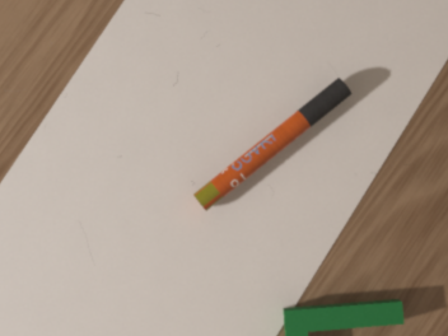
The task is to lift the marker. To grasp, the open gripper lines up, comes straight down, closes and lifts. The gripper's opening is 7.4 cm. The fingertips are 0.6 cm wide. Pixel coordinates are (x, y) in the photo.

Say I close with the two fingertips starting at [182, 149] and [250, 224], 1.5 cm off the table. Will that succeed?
No.
